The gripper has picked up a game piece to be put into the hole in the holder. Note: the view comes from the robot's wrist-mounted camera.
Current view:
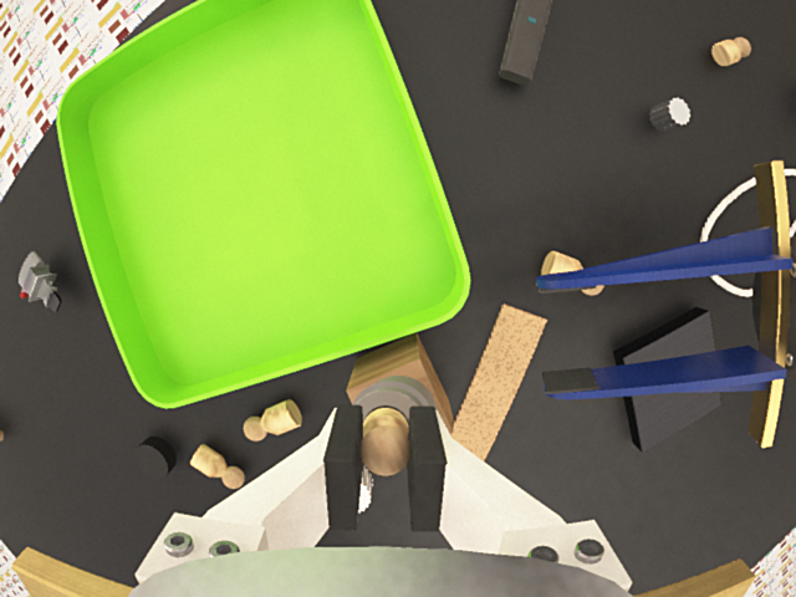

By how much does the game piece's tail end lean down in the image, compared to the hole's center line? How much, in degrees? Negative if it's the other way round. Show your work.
Leading end at [385, 430]
30 mm back along its center line: [385, 455]
If it were straight, that would be at [366, 454]
The difference has a component of 0.3 px down in the image
At about 3.71 px/mm, that's 0.3 / 3.71 = 0.1 mm
Its tail end leans asin(0.1 / 30) = 0° that way
=> 0
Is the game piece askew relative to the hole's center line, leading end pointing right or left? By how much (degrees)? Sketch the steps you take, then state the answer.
Leading end at [385, 430]
30 mm back along its center line: [385, 455]
If it were straight, that would be at [366, 454]
The difference has a component of 18.6 px right
At about 3.88 px/mm, that's 18.6 / 3.88 = 4.8 mm
Its tail end leans asin(4.8 / 30) = 9° that way, so its leading end points left
=> 9° left
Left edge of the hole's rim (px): [363, 427]
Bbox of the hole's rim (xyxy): [363, 405, 409, 451]
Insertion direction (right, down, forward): [0.13, 0.10, 0.99]
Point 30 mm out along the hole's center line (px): [367, 452]
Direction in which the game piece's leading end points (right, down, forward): [-0.03, 0.09, 1.00]
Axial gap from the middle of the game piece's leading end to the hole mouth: 1.2 mm
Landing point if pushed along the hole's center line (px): [386, 429]
